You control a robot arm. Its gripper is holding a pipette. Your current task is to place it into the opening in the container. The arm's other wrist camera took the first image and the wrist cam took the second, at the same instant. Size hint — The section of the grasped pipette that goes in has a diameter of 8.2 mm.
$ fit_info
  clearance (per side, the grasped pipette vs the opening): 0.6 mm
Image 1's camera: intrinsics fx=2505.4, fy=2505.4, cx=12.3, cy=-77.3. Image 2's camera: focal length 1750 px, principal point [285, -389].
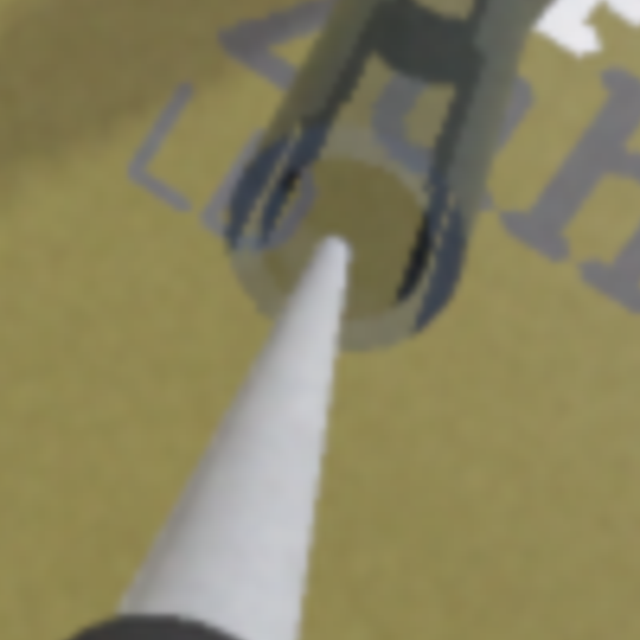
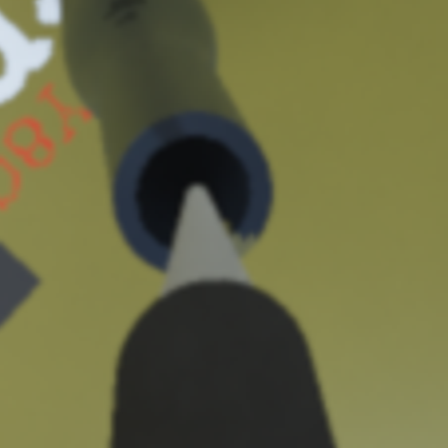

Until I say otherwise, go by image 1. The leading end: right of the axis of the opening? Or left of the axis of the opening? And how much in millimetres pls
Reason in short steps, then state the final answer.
Leading end at [333, 251], opening at [344, 239]
Gap along the axis ≈ 2.1 mm
Pushed straight in, it lands at [339, 237]
Its miss has a component of 5.2 px left
Scale that way ≈ 18.46 px/mm
Offset = 5.2 / 18.46 = 0.3 mm
=> 0.3 mm left
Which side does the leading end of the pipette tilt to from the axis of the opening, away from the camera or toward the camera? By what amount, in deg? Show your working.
If it were straight, the pipette would be seen about 23° from end-on
It's seen about 26° from end-on
Its tail end leans 26 - 23 = 3° away from the camera, so its leading end points toward the camera
=> 3 degrees toward
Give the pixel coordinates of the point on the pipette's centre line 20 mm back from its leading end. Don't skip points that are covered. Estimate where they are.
[273, 432]
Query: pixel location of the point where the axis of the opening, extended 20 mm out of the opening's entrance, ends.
[282, 390]
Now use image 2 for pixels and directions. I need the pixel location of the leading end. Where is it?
[197, 197]
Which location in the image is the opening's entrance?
[193, 194]
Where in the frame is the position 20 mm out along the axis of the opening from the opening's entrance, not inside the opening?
[217, 260]
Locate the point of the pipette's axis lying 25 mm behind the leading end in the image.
[205, 285]
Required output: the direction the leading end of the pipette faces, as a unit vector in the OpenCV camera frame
[-0.07, 0.10, 0.99]
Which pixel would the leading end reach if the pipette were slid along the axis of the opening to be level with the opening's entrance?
[195, 191]
